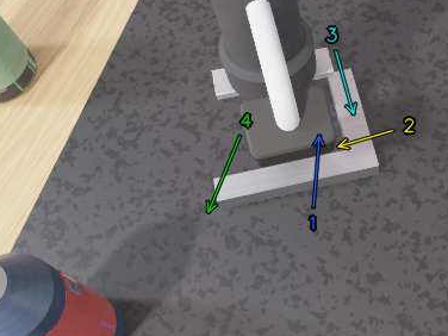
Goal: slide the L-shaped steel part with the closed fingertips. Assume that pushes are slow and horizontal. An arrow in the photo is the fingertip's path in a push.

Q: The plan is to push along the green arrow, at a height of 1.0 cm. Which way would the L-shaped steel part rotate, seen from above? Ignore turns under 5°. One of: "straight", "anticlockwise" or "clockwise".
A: anticlockwise
